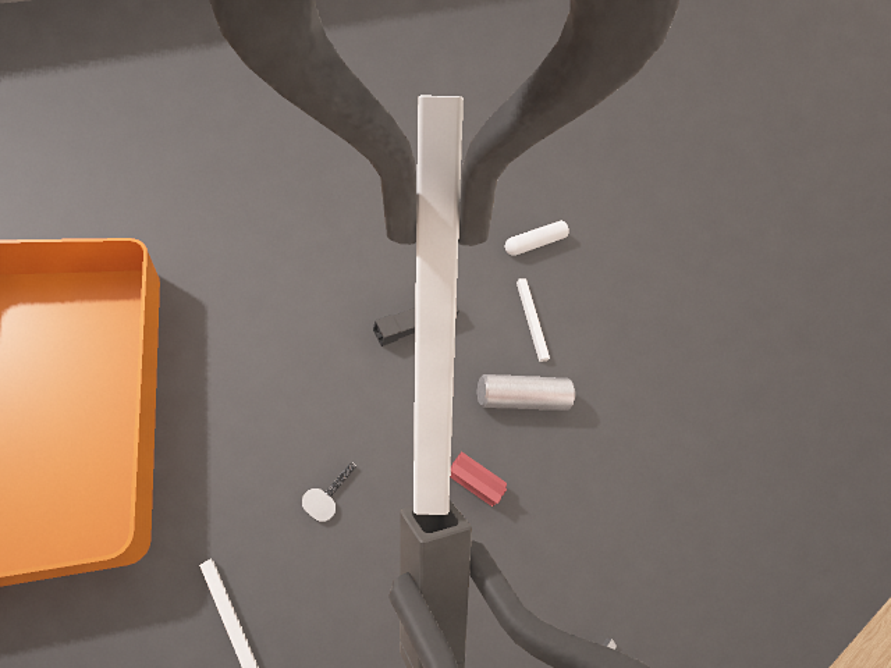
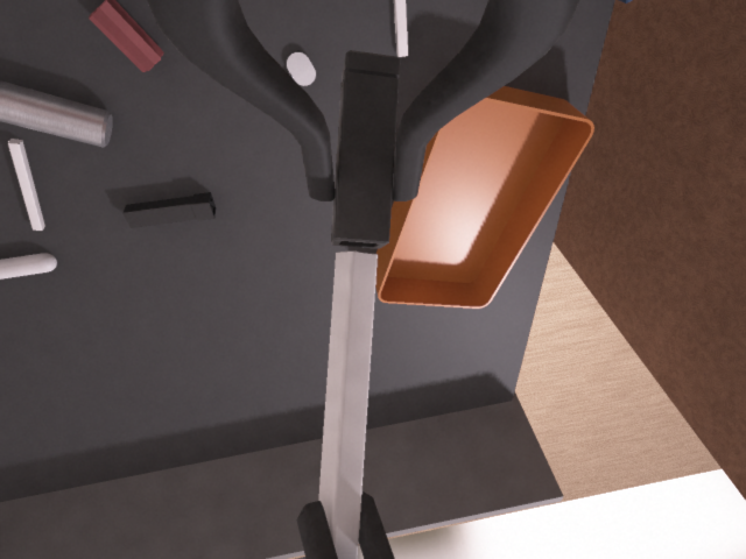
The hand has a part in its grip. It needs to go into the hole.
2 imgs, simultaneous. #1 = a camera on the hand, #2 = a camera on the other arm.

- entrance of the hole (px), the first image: [435, 517]
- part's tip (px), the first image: [431, 504]
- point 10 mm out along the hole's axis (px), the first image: [436, 478]
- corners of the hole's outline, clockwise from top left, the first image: [410, 511], [444, 502], [461, 523], [425, 534]
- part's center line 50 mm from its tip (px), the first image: [436, 287]
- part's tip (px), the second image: [356, 253]
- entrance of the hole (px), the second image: [358, 244]
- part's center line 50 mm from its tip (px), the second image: [342, 463]
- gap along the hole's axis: 1.8 mm
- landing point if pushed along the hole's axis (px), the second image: [357, 245]
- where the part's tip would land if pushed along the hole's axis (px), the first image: [431, 511]
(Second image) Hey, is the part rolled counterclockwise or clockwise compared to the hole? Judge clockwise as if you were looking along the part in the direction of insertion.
clockwise
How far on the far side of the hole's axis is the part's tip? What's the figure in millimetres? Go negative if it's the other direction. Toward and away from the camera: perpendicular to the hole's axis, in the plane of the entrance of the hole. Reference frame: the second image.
2.4
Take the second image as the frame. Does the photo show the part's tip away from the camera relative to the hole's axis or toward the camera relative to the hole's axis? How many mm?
away, 2.4 mm
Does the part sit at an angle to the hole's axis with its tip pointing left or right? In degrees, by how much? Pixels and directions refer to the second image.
0°
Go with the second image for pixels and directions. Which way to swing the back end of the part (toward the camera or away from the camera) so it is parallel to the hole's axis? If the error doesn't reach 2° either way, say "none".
none
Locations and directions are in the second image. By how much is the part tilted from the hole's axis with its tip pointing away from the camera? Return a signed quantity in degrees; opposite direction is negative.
0
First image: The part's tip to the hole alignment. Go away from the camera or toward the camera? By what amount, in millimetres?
toward, 2.2 mm
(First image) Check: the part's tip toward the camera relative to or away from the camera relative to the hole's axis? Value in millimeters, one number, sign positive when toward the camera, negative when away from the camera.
-2.2
